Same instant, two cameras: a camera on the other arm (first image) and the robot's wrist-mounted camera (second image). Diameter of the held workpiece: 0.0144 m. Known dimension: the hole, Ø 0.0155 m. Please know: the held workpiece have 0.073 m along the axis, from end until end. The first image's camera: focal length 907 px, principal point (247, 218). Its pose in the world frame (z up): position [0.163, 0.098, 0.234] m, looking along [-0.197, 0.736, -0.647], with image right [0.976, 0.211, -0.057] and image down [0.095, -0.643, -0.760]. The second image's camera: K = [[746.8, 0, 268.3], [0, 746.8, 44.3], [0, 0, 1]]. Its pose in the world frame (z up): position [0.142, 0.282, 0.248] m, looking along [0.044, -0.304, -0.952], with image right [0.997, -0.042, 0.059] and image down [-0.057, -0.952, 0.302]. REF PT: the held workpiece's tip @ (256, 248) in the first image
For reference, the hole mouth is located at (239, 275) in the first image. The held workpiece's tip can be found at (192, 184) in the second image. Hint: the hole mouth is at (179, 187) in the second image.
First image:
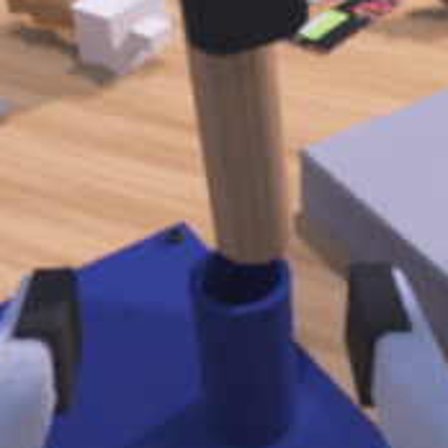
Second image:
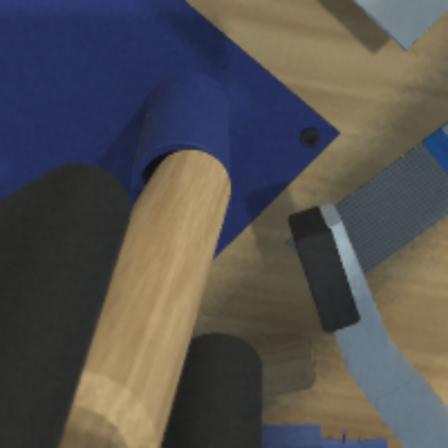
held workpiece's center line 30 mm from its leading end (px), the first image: (236, 95)
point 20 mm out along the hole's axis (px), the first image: (232, 190)
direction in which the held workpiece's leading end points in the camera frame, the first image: [0.11, 0.86, 0.49]
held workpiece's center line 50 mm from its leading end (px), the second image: (131, 323)
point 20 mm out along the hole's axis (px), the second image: (173, 245)
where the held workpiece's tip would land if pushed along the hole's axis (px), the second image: (193, 173)
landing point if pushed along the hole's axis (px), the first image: (257, 266)

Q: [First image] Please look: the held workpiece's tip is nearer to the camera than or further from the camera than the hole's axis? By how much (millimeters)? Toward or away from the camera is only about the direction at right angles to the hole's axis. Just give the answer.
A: further, 2.0 mm

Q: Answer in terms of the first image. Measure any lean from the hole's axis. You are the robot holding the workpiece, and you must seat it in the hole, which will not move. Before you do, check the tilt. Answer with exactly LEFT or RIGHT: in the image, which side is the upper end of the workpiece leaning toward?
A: LEFT

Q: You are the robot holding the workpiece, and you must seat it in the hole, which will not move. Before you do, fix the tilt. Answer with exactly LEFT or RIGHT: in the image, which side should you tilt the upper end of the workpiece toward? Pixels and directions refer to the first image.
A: RIGHT

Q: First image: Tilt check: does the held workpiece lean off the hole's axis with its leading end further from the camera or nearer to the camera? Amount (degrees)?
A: nearer, 11°

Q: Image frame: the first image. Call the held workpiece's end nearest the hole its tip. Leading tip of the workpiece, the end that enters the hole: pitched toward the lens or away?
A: Toward the lens

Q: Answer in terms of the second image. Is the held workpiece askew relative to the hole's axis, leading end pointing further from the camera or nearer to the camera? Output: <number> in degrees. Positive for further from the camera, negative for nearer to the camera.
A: 9

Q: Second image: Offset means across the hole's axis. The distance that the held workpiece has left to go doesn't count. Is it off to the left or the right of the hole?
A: right

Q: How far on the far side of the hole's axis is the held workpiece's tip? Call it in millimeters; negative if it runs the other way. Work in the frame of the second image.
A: -3.3
